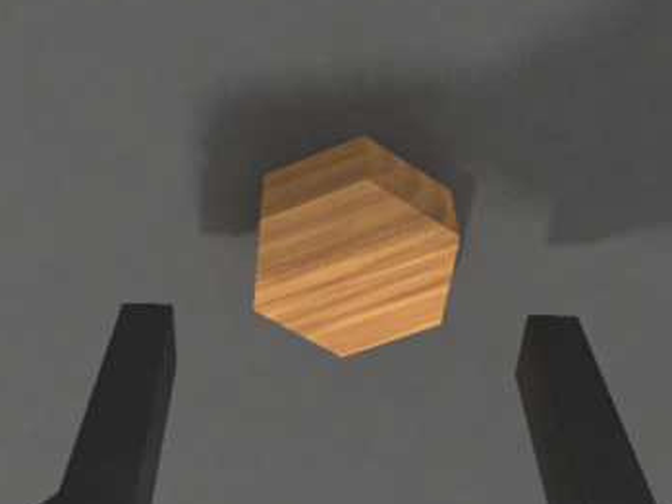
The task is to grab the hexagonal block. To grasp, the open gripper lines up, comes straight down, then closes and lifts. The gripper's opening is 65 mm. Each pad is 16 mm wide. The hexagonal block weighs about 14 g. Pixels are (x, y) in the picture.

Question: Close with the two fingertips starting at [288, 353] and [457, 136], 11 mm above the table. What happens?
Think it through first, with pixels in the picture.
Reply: Way in: clear.
The fingers overlap it by 6 mm from their tips.
Width at the pads: 39 mm
Once gripped, the pads press on it head-on.
Weight: about 14 g
Center of mass: [352, 249], 2 mm horizontally from the middle of where it's gripped
The pads can hold that.
Answer: It's held firmly, and lifts cleanly.
